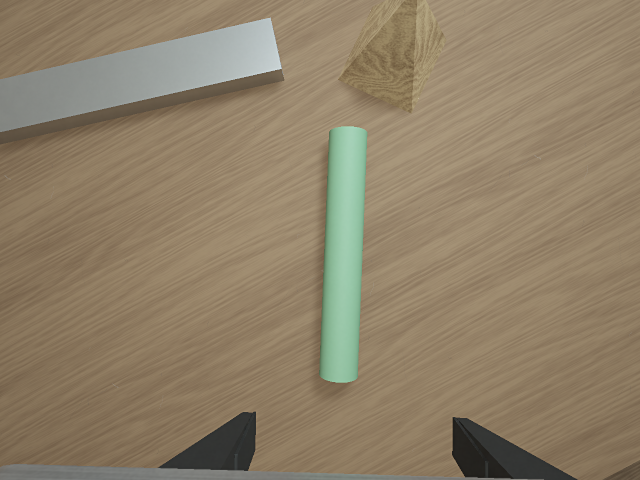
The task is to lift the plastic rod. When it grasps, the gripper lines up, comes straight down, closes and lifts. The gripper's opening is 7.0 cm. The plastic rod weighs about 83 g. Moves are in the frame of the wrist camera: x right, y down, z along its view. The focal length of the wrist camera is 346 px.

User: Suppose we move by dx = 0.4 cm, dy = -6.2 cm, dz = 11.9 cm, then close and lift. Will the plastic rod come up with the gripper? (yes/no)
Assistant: yes

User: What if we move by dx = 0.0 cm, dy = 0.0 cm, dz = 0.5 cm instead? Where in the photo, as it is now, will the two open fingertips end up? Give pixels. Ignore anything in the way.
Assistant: (258, 423) and (447, 428)

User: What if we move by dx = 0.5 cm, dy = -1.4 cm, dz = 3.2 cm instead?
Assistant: (278, 361) and (435, 364)

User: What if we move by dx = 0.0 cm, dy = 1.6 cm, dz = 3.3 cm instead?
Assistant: (269, 425) and (424, 429)

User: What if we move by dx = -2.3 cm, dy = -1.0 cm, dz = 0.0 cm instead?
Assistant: (190, 402) and (386, 407)

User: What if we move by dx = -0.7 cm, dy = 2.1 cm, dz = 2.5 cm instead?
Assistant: (250, 448) and (413, 452)
